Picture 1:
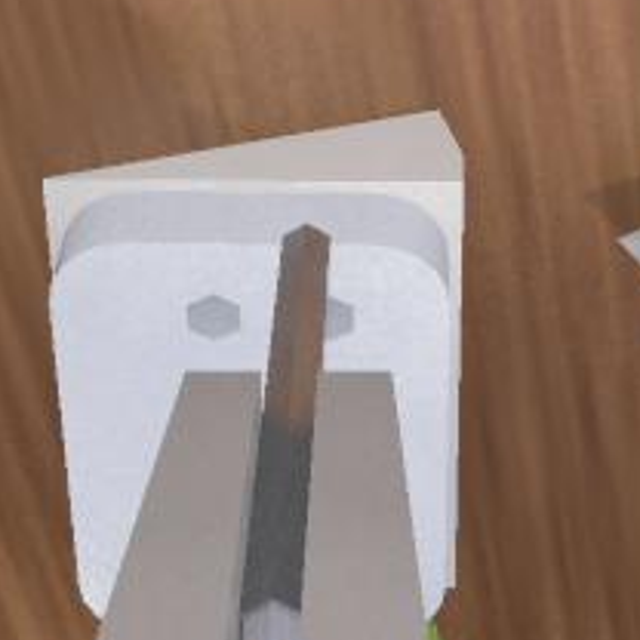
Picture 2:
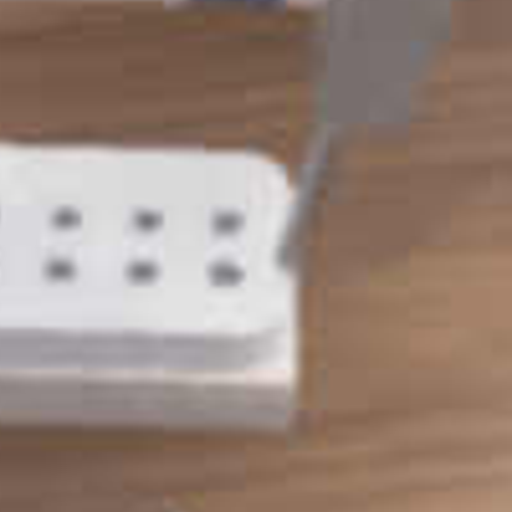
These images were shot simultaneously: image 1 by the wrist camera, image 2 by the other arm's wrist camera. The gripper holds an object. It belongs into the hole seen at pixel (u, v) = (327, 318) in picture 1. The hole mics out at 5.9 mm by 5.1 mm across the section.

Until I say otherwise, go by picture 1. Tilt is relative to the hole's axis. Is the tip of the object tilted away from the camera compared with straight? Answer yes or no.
yes

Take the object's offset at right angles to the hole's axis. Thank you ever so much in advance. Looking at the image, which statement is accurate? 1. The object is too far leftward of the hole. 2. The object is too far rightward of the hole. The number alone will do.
1

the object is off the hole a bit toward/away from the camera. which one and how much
toward, 9 mm
